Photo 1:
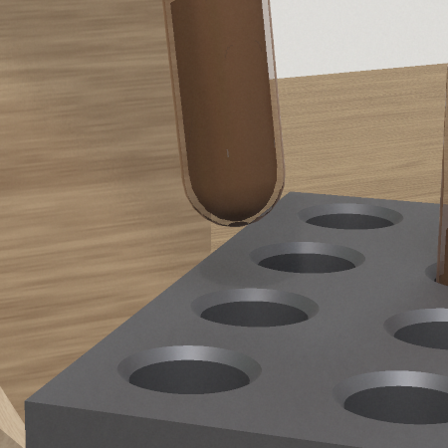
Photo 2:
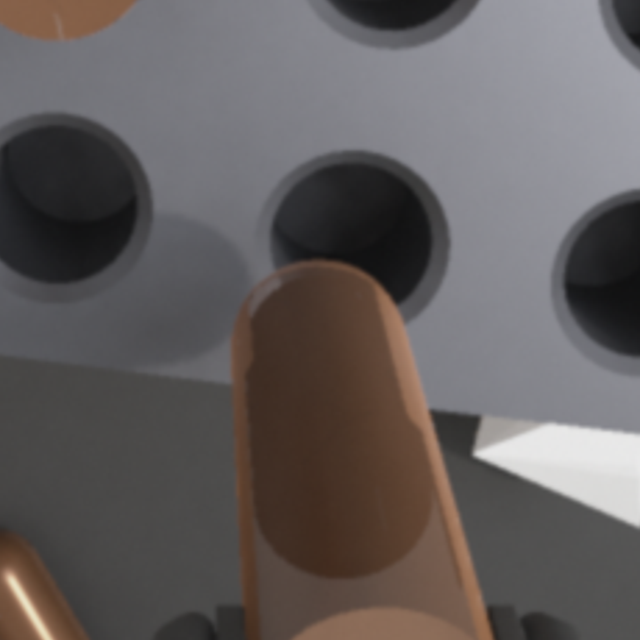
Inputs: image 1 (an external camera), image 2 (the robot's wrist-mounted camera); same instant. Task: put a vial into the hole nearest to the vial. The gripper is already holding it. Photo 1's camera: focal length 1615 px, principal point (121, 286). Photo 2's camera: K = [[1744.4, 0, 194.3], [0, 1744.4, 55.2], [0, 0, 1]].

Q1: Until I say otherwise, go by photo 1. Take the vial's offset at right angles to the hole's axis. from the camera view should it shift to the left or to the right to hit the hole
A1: to the right
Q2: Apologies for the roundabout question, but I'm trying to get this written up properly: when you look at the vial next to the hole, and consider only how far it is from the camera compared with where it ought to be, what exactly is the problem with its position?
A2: It's too far from the camera
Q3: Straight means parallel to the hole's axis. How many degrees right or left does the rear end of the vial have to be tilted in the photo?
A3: 6° right.
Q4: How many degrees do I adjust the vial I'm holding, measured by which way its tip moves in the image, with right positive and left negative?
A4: -6°
